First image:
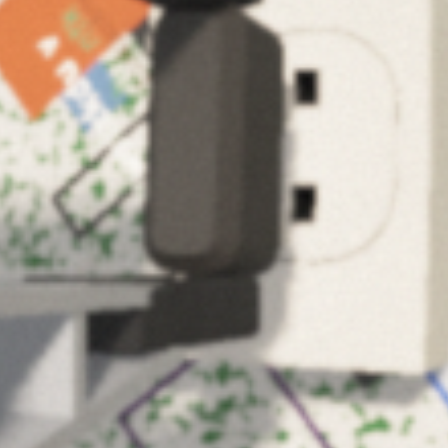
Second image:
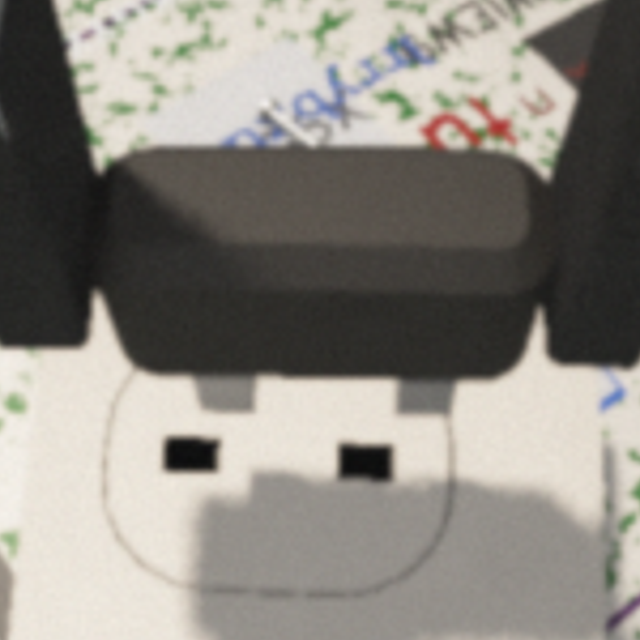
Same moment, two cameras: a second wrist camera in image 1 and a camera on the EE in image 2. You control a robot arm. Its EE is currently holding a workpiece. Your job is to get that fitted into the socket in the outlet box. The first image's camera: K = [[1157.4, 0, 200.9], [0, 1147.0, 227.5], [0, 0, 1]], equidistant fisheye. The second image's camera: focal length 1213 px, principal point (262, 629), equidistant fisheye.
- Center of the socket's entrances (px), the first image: (305, 145)
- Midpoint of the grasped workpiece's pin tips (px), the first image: (282, 167)
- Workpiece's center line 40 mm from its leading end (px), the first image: (190, 132)
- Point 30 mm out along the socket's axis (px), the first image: (246, 127)
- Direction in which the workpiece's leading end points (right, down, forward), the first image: [0.39, 0.07, 0.92]
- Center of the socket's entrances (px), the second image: (278, 457)
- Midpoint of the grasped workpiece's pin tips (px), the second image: (325, 399)
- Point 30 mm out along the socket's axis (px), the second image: (276, 354)
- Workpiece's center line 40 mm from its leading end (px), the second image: (318, 206)
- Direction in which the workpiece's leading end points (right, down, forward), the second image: [0.06, 0.23, 0.97]
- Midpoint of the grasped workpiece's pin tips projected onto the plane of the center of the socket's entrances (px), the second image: (322, 449)
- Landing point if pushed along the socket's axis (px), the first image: (311, 174)

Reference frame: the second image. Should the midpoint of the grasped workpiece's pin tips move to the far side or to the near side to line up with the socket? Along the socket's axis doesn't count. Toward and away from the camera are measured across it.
Near side

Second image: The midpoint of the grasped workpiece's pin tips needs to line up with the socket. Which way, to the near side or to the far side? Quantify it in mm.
Near side, 1 mm

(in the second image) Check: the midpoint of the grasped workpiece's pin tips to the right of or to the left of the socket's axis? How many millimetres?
Right, 5 mm

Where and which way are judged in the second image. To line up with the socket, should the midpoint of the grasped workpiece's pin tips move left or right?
Left

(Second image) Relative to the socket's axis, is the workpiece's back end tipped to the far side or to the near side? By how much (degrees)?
Far side, 1°

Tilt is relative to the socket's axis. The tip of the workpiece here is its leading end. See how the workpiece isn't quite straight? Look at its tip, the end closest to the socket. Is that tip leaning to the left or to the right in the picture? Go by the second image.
Right

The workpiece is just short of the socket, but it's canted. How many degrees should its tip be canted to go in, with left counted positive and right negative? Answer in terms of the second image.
+2°

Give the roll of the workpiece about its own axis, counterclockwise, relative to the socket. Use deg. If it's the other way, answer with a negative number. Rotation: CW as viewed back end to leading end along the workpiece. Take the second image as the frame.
1

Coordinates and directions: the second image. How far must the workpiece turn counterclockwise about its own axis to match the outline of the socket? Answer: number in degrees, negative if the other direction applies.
-1

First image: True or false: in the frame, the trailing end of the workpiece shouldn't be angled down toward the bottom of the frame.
False
